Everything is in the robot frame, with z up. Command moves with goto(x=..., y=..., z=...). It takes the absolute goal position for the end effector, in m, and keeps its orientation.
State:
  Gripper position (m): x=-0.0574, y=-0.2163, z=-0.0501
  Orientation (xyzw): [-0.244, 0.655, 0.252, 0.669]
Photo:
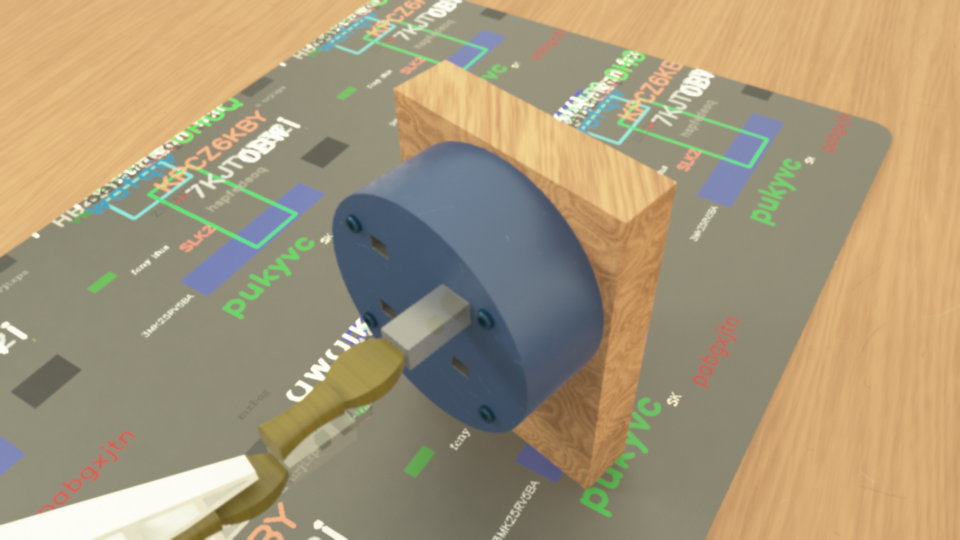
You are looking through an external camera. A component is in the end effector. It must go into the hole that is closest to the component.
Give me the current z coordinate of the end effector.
-0.0501 m
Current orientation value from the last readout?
[-0.244, 0.655, 0.252, 0.669]
